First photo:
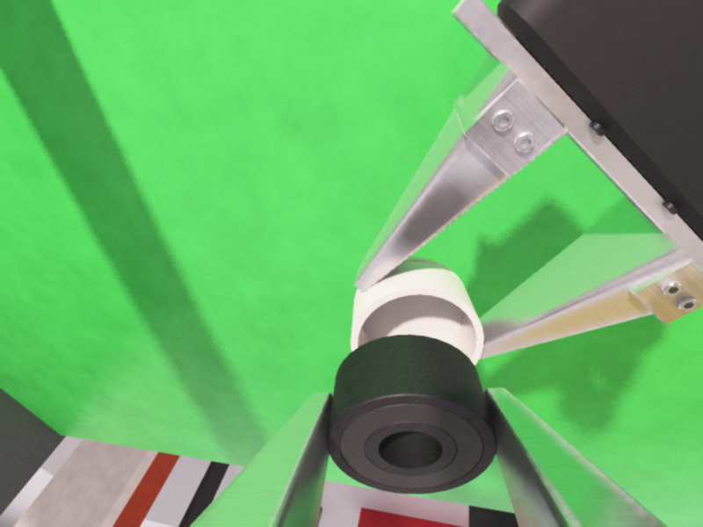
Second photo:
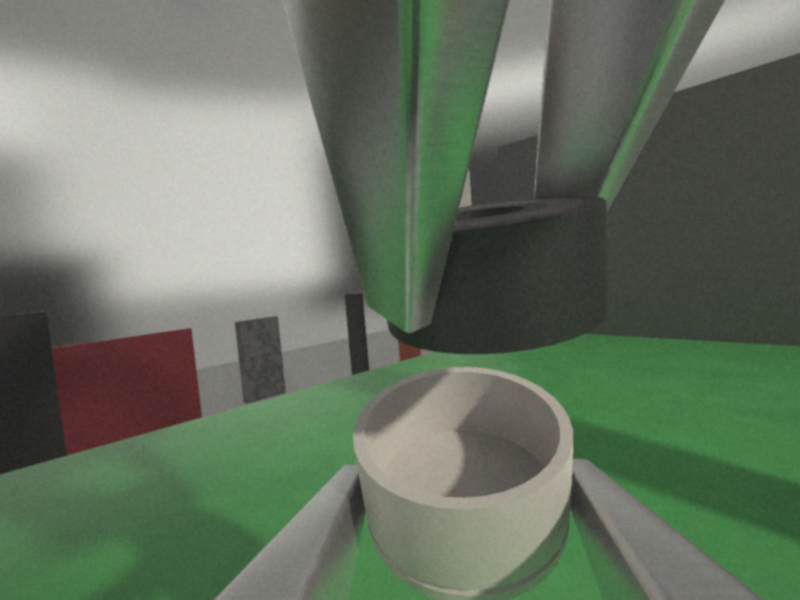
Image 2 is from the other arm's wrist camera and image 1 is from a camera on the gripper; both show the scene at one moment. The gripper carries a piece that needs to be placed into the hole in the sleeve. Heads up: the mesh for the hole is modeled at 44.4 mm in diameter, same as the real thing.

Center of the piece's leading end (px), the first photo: (406, 387)
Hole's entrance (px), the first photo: (416, 345)
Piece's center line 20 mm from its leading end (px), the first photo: (410, 450)
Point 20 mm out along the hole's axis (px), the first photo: (422, 383)
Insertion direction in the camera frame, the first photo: [0.05, -0.44, 0.90]
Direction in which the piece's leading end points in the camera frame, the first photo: [0.07, -0.53, 0.85]
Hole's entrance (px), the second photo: (458, 421)
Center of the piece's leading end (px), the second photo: (491, 310)
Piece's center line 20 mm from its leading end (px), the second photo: (482, 213)
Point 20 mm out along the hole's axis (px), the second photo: (453, 345)
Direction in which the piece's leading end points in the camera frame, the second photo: [0.15, 0.95, 0.27]
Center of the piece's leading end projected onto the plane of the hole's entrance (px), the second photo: (495, 420)
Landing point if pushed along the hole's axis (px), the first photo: (400, 332)

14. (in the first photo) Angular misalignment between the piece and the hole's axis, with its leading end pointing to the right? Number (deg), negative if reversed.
2.1

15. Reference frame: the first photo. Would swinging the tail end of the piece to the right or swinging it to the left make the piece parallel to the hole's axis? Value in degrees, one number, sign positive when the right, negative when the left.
2.1

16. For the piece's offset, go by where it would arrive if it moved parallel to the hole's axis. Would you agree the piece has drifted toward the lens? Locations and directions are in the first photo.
Yes

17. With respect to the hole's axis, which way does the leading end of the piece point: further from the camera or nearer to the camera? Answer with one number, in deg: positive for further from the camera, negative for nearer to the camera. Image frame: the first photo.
-5.4

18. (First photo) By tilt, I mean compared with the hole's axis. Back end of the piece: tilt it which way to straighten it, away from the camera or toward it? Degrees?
Toward the camera, 5.4°

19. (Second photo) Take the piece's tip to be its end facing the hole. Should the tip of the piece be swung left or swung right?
It should be swung left.

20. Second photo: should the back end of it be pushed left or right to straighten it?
right
